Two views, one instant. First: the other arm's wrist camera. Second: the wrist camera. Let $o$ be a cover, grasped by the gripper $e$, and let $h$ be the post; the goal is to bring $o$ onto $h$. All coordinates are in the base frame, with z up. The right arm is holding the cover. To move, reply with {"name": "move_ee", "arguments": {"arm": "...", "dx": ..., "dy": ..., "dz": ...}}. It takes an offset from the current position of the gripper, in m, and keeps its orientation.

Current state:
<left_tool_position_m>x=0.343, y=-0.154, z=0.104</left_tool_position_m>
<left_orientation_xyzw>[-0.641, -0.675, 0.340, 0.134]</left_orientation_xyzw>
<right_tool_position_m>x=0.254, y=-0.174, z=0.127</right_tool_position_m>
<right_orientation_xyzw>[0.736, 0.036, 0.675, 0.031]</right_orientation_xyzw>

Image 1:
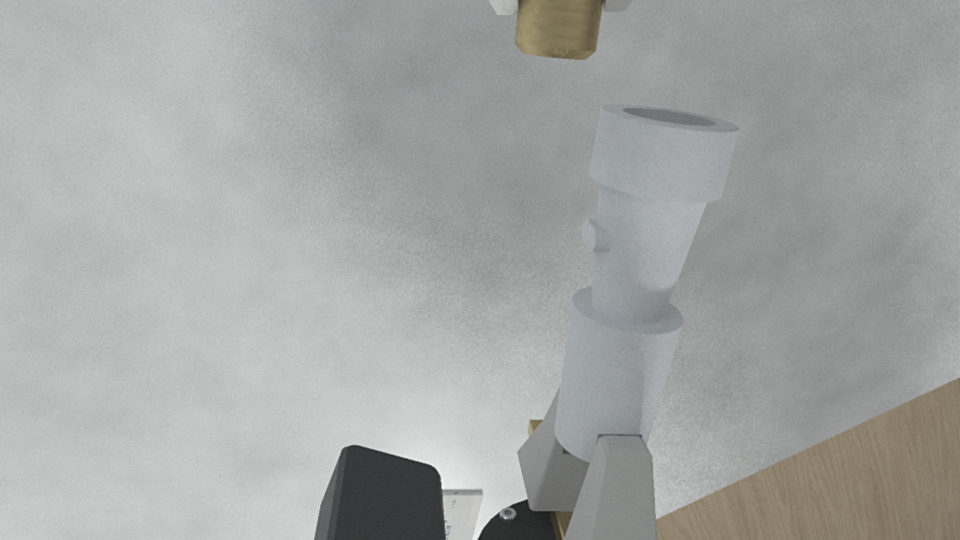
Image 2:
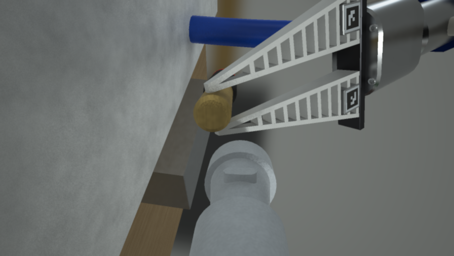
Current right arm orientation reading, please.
[0.736, 0.036, 0.675, 0.031]
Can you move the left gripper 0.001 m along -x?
{"name": "move_ee", "arguments": {"arm": "left", "dx": -0.001, "dy": 0.000, "dz": 0.000}}
